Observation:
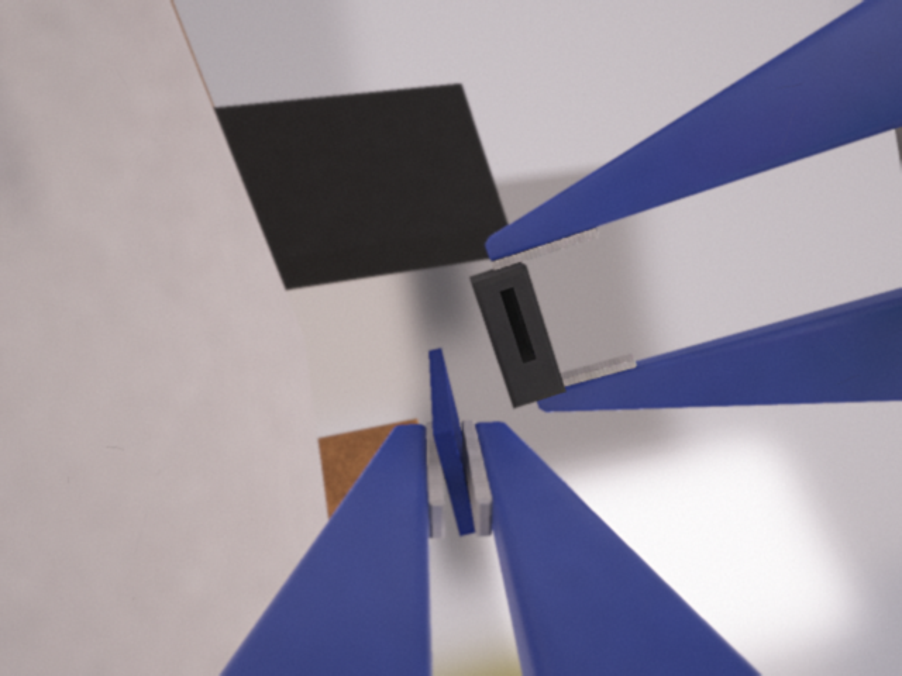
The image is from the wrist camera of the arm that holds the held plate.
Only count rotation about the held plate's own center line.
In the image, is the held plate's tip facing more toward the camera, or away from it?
Away
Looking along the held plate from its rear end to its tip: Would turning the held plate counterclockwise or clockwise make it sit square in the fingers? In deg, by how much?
12.4° clockwise
